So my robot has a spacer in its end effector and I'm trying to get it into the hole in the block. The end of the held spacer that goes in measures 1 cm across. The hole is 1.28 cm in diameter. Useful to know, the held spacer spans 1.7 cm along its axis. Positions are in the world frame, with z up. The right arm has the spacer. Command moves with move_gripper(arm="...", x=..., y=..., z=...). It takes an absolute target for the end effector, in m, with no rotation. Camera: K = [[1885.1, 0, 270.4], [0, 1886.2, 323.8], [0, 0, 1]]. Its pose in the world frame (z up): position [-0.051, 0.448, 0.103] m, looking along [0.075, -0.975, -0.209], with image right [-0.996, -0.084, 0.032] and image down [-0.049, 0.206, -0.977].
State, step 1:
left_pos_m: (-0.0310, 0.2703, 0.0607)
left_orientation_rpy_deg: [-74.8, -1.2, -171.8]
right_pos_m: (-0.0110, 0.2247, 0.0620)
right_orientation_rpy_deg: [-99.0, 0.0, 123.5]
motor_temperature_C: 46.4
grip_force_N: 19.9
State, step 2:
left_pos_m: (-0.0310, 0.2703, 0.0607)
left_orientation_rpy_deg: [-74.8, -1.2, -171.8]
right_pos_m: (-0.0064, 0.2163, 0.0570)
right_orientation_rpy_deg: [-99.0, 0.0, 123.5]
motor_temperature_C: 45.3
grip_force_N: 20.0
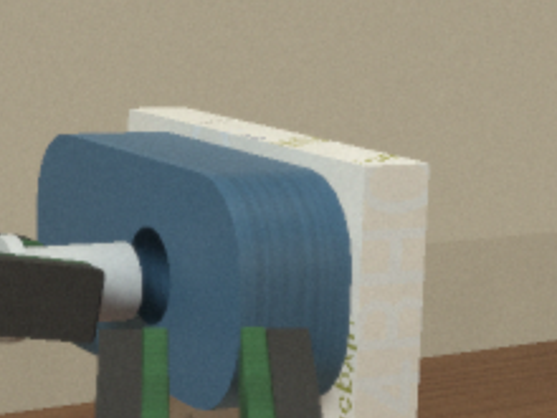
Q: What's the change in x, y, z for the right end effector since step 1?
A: (0.0046, -0.0084, -0.0050)
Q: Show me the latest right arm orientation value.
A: [-99.0, 0.0, 123.5]
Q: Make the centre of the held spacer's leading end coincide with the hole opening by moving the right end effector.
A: move_gripper(arm="right", x=-0.0094, y=0.2160, z=0.0578)
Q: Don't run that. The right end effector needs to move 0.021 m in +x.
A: move_gripper(arm="right", x=0.0146, y=0.2163, z=0.0570)
